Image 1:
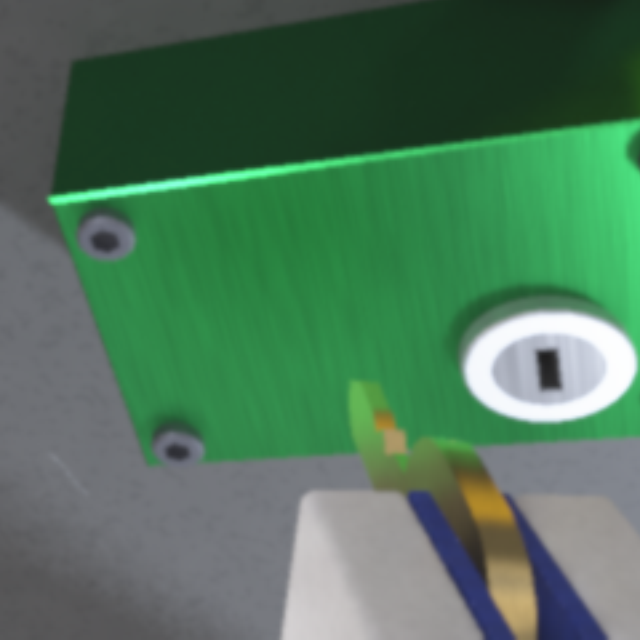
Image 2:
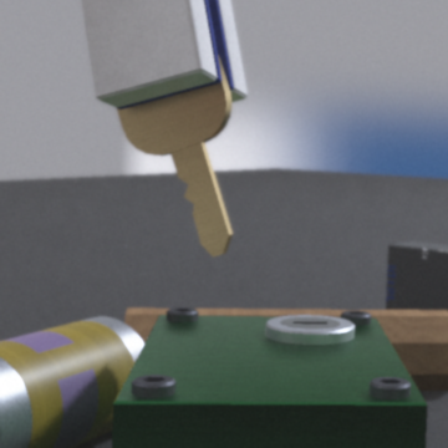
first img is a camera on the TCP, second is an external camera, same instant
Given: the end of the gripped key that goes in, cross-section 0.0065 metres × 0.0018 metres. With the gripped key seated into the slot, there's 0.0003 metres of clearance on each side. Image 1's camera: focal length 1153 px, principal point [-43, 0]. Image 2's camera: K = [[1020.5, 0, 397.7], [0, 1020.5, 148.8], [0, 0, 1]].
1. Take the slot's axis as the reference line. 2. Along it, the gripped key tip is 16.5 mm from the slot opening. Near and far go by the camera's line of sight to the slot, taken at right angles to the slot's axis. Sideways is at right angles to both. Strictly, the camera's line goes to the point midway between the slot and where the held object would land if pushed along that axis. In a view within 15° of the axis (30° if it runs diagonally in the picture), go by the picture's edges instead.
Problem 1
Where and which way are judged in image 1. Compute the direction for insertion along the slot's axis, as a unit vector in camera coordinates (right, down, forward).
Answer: [0.17, -0.52, 0.83]
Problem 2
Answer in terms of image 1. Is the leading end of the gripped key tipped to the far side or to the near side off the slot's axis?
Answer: Far side
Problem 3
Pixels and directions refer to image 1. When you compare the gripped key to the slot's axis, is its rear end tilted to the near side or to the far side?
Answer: Near side
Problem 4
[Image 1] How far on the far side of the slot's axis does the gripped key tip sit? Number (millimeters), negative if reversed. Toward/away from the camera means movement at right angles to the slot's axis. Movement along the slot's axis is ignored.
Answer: -19
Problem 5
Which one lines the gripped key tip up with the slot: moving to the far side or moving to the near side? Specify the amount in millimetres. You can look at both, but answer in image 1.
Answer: 19 mm to the far side
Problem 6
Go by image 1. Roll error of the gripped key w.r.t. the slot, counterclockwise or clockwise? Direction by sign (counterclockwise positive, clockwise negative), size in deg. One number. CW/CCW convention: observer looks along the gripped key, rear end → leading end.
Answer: -19
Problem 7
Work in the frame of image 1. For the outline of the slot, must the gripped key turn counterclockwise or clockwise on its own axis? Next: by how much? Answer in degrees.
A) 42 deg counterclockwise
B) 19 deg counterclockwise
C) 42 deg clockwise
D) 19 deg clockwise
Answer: B
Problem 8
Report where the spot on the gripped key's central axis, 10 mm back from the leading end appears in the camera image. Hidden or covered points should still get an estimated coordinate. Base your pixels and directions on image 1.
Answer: [382, 445]
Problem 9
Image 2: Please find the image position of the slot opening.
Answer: [310, 323]
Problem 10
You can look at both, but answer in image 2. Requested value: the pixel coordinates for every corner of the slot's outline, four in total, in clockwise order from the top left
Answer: [292, 321], [327, 322], [327, 324], [293, 323]
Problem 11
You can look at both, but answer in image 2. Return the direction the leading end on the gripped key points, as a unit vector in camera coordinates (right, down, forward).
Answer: [0.30, 0.95, -0.09]
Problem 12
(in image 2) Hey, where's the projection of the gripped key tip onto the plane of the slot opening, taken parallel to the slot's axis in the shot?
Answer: [216, 343]
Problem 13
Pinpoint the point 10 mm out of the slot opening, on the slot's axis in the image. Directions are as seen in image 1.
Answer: [572, 442]
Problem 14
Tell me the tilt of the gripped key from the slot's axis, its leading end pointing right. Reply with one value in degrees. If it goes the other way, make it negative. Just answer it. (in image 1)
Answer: -10
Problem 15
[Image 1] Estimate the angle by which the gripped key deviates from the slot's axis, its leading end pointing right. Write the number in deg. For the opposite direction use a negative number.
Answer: -10
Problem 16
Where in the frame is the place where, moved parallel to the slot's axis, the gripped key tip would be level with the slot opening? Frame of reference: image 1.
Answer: [341, 274]
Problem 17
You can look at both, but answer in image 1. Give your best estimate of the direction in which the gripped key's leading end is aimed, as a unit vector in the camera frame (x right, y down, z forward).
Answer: [0.12, -0.19, 0.98]
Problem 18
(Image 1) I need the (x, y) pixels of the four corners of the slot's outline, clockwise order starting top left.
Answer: [534, 349], [558, 347], [562, 389], [539, 391]
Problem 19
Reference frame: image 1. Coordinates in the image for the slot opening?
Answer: [548, 369]
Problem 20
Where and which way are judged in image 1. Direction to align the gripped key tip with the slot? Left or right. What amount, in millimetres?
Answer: 20 mm right
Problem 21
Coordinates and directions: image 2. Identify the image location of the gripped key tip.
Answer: [219, 255]
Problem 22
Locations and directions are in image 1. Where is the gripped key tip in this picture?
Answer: [359, 390]
